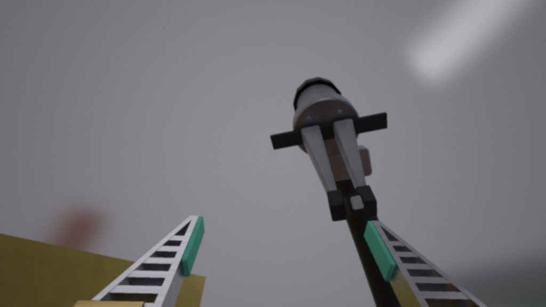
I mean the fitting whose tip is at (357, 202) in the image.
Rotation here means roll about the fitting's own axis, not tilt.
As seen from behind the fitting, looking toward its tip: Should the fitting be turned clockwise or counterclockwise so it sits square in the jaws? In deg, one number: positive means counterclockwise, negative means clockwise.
4
